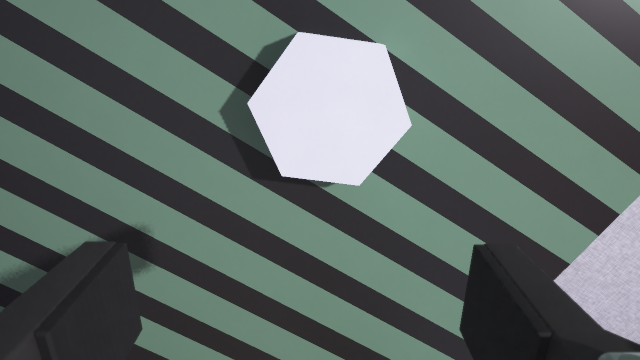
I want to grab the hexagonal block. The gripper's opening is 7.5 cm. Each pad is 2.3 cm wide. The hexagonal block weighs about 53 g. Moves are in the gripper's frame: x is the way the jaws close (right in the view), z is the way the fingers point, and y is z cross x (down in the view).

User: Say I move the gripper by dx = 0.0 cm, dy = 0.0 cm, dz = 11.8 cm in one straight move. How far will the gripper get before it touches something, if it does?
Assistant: About 10.7 cm

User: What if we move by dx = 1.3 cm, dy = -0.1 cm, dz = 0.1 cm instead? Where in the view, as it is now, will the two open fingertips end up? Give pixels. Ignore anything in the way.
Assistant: (193, 281) and (517, 282)

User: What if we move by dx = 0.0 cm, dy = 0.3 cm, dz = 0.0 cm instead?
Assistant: (137, 299) and (463, 300)

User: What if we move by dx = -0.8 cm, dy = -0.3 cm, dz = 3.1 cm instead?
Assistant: (150, 214) and (405, 216)
